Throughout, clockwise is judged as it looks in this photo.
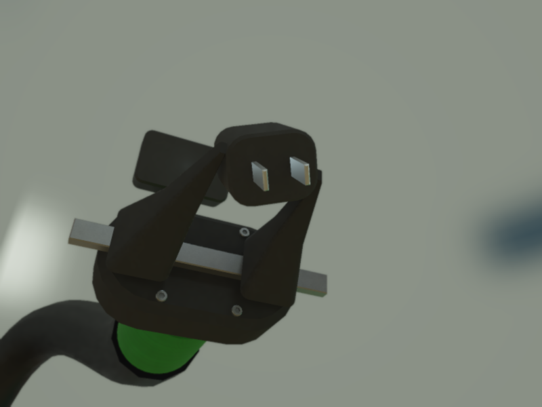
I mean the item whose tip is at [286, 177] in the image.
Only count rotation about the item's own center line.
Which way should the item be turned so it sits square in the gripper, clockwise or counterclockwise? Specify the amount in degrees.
Clockwise, 22°
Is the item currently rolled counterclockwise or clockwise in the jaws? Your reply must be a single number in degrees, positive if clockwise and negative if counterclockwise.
-22
